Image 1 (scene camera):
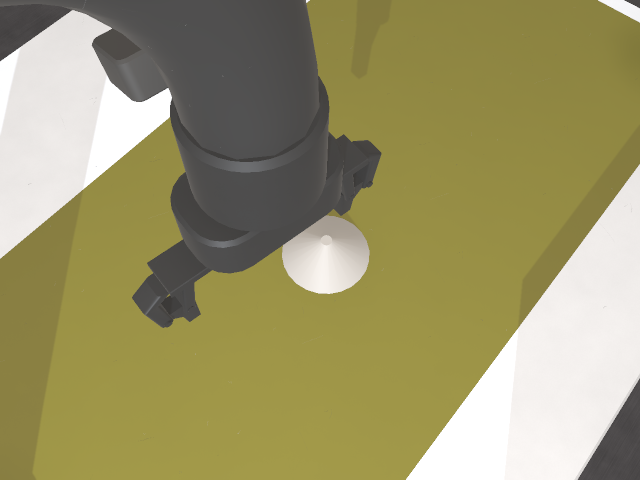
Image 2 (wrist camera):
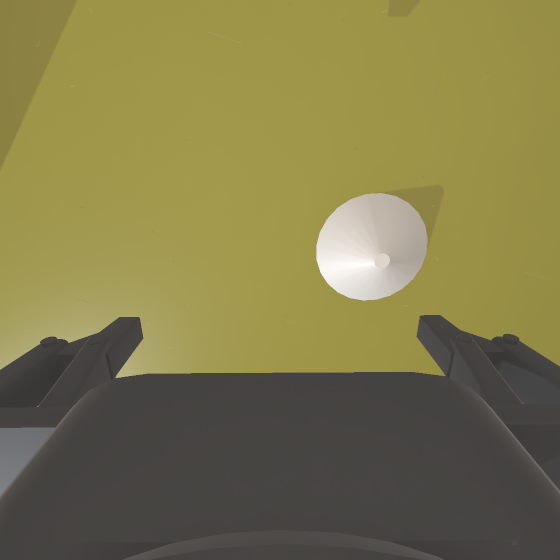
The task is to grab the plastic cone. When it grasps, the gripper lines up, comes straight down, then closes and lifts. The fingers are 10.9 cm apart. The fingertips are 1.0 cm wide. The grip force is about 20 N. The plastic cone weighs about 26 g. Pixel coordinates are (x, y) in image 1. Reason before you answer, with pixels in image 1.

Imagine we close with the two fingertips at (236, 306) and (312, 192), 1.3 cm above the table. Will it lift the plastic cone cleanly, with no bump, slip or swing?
Way in: clear.
Between the pads: nothing. They close 0.9 cm short of it.
Answer: No.
